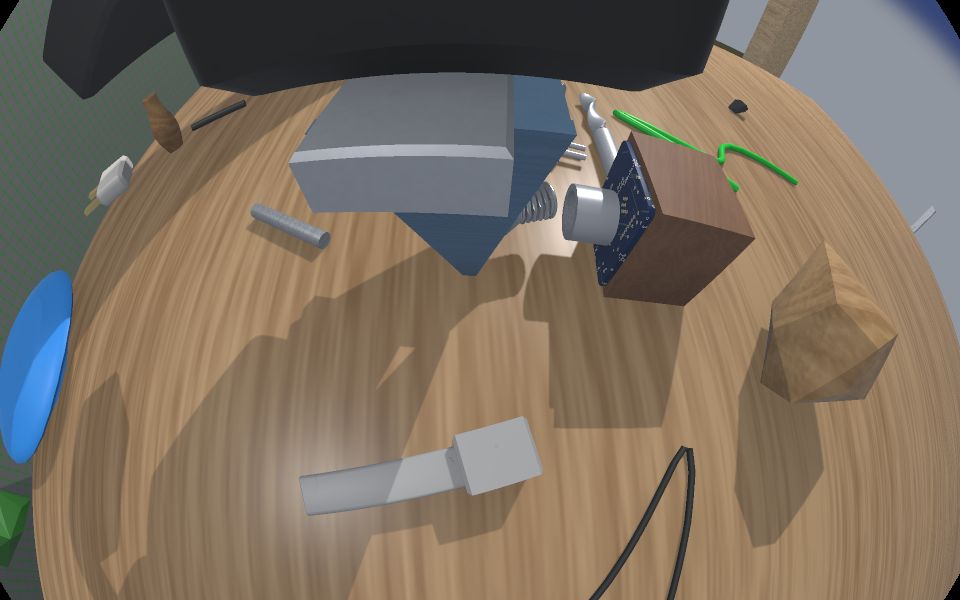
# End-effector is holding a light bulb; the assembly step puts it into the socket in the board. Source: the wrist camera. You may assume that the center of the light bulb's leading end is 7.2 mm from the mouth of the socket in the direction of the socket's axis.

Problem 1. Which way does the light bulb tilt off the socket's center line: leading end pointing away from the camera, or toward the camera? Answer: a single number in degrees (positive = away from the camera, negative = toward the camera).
15

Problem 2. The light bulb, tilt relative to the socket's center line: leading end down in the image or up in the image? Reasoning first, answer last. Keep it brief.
Leading end at [548, 199]
10 mm back along its center line: [523, 204]
If it were straight, that would be at [521, 196]
The difference has a component of 7.5 px down in the image
At about 2.84 px/mm, that's 7.5 / 2.84 = 2.6 mm
Its rear end leans asin(2.6 / 10) = 15° that way, so its leading end points up in the image
Answer: Up
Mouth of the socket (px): [569, 211]
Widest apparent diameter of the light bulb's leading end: 38 px
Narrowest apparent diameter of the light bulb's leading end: 16 px
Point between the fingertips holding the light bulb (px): [474, 225]
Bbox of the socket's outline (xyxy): [563, 190, 575, 232]
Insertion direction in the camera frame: [1.00, 0.09, 0.02]
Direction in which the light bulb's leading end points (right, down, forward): [0.95, -0.24, 0.18]
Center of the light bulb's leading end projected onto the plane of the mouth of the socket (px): [568, 202]
